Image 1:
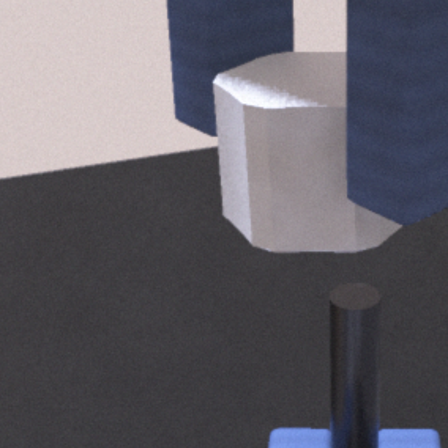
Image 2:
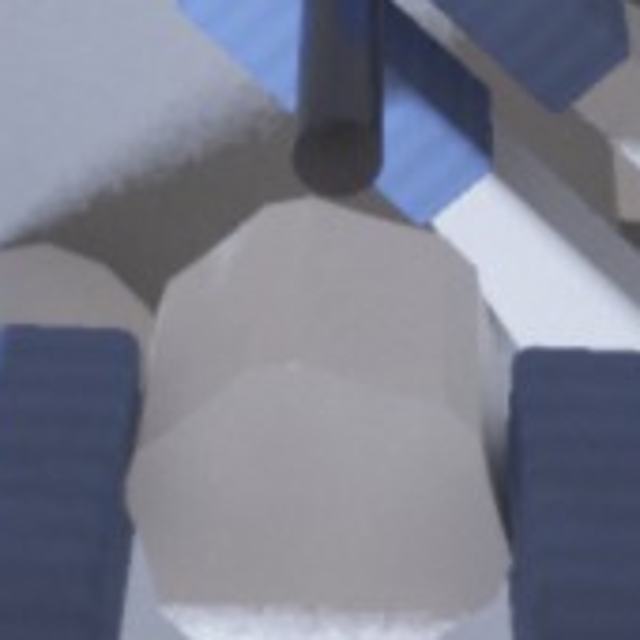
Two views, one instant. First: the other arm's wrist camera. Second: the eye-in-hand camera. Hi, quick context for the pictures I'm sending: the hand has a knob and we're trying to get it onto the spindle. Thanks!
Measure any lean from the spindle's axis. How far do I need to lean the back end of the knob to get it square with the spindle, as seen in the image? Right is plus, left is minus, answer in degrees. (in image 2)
2°
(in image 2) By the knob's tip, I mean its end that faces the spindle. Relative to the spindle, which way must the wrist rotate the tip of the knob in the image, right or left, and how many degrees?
Left, 2 degrees
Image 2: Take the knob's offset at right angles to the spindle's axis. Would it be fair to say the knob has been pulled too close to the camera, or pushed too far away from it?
pushed
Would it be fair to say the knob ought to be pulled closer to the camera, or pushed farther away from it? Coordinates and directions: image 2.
pulled
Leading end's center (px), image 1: (321, 211)
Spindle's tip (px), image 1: (355, 296)
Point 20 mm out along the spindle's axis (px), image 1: (355, 135)
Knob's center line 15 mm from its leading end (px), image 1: (316, 78)
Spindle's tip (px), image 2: (338, 157)
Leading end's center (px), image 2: (331, 345)
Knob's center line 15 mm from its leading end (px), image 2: (317, 524)
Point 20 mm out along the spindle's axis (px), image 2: (332, 358)
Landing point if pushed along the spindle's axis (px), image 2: (334, 223)
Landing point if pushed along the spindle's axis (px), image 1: (322, 311)
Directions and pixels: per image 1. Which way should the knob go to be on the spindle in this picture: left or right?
right
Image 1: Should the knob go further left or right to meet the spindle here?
right
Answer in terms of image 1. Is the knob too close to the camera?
Yes.
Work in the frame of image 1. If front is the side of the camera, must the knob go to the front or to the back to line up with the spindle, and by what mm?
To the back, 3.2 mm.
